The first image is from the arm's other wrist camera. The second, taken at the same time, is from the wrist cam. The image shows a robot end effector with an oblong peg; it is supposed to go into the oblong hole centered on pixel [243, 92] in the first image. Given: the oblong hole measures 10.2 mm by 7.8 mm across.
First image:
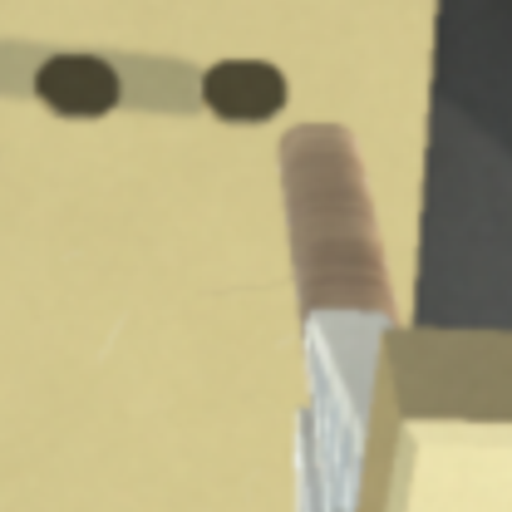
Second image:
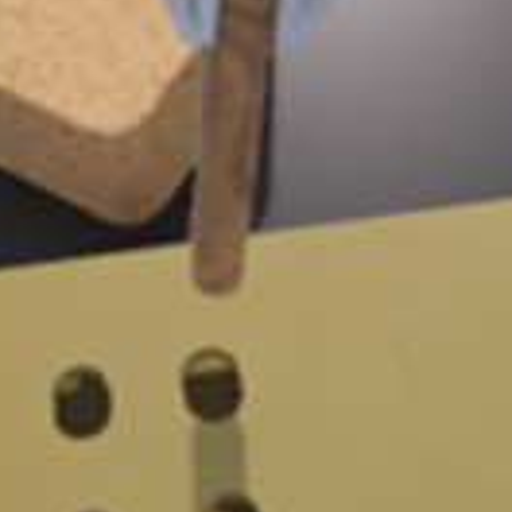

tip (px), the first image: [318, 150]
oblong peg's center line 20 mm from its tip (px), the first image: [335, 242]
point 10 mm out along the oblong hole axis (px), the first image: [238, 116]
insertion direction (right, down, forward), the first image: [0.12, -0.42, 0.90]
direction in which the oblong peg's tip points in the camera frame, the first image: [0.02, -0.55, 0.83]
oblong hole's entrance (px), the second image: [211, 384]
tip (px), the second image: [215, 268]
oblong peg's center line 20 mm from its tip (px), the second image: [226, 159]
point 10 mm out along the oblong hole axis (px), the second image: [205, 345]
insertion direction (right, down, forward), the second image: [0.14, 0.70, 0.70]
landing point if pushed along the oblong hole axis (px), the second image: [223, 319]
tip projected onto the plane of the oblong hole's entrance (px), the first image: [320, 117]
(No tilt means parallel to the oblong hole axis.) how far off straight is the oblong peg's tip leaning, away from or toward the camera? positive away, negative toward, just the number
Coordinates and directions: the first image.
-8°
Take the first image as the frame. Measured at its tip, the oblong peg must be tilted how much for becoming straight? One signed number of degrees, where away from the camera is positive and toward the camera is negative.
+8°
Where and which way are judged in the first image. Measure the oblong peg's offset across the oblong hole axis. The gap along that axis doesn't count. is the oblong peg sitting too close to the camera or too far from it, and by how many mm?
too far from the camera, 1.9 mm
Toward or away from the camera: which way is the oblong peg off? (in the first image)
Away from the camera
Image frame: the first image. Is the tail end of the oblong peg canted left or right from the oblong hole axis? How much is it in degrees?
7° right
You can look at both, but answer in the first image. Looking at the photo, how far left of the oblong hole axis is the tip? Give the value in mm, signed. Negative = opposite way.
-9.0
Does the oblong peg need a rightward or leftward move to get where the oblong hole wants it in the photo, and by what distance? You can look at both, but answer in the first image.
Leftward, 9.0 mm
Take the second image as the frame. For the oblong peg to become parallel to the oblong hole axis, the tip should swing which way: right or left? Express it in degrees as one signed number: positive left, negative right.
-9
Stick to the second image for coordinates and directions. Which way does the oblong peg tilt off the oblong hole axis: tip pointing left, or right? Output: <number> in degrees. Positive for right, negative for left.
-9
